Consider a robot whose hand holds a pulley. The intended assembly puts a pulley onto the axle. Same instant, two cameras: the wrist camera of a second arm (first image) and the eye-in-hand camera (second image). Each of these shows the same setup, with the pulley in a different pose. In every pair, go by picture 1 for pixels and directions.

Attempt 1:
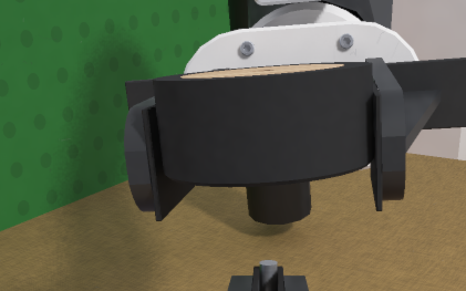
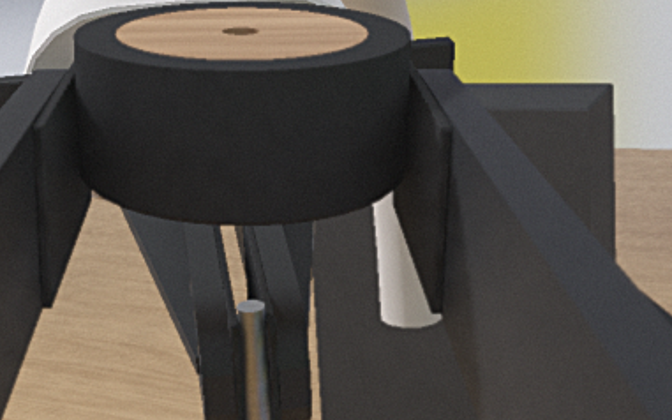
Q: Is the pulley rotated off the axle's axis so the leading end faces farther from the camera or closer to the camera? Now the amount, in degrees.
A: 0.2 degrees closer
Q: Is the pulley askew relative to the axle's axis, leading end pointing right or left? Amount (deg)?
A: 4.0 degrees right
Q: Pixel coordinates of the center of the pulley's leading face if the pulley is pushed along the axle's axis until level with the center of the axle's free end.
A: [268, 261]

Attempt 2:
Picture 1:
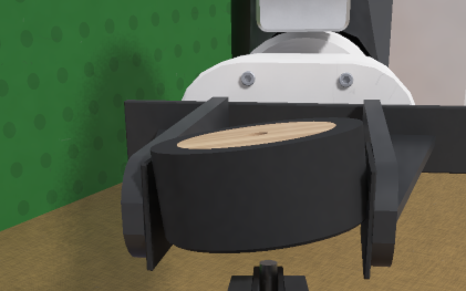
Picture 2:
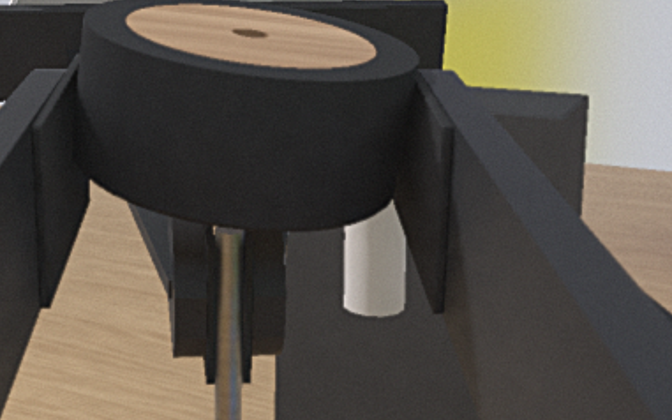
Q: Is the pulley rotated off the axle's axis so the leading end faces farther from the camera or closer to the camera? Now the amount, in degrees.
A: 0.8 degrees closer
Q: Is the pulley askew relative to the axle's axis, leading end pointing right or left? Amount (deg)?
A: 6.8 degrees right
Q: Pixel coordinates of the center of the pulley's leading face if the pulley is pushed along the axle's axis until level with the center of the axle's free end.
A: [267, 262]

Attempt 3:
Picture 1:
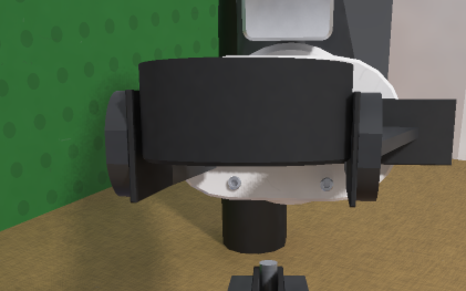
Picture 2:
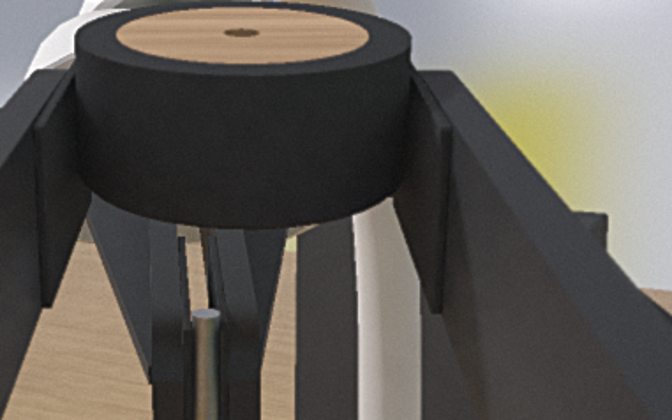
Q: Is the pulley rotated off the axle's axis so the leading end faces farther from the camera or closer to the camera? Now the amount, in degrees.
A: 6.3 degrees closer
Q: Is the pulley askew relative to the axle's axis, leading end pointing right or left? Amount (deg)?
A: 0.2 degrees left
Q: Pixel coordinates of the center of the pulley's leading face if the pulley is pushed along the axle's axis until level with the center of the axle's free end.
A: [248, 258]
